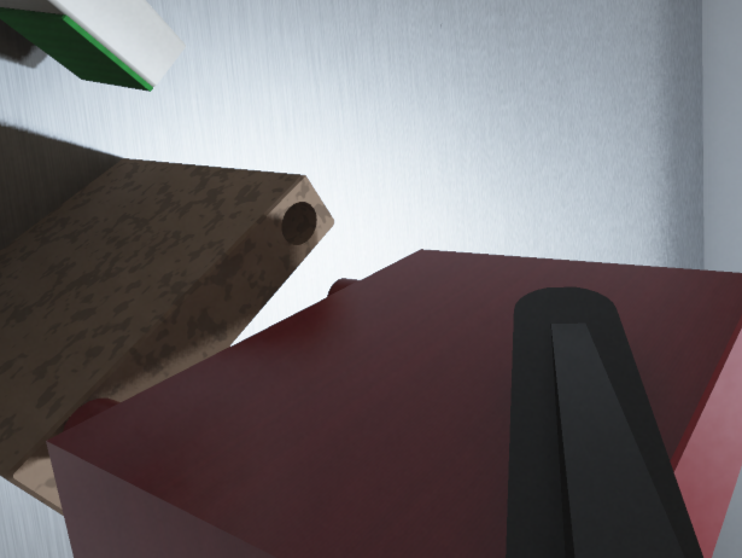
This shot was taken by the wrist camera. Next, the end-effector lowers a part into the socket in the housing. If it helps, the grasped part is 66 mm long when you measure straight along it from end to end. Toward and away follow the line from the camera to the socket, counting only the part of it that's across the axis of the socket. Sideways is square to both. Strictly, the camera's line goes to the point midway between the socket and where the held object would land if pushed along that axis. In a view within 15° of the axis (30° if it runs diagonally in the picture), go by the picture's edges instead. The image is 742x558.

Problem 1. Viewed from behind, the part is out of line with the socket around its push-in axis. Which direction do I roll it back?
Counterclockwise

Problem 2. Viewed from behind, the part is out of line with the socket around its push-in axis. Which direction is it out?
Clockwise

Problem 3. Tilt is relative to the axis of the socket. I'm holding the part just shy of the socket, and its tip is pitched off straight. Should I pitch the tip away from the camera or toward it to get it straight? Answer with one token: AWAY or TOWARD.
TOWARD

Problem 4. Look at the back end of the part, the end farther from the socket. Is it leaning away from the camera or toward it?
Toward it

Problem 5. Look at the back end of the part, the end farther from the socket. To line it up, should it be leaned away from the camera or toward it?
Away

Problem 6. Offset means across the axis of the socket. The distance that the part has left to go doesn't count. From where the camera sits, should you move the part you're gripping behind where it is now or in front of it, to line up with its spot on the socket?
In front

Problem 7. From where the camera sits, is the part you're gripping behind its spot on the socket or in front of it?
Behind

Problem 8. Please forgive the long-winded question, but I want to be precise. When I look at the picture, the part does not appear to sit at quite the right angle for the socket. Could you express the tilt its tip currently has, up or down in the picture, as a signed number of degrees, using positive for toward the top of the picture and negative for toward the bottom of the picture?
-2°

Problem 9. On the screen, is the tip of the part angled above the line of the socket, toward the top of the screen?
No

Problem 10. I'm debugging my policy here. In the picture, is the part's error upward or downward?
Downward
